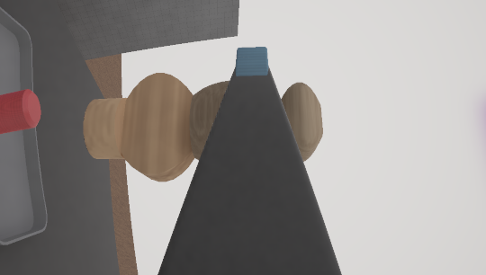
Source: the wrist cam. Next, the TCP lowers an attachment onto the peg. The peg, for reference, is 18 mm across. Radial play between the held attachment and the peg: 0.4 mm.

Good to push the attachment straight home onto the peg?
Not yet. Tilt the attachment's back end 7 degrees toward the top of the picture and 11 degrees away from the viewer, pivoting on its leading end. Shift the attachment 14.1 mm toward the top of the picture and 5.4 mm away from the viewer. Then push it straight on.
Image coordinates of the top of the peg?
(34, 107)
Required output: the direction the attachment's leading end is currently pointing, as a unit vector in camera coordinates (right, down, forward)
[-1.00, 0.03, 0.02]
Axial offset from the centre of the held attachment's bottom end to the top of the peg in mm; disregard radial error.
30.5 mm
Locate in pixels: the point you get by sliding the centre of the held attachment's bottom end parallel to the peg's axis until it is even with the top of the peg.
(34, 139)
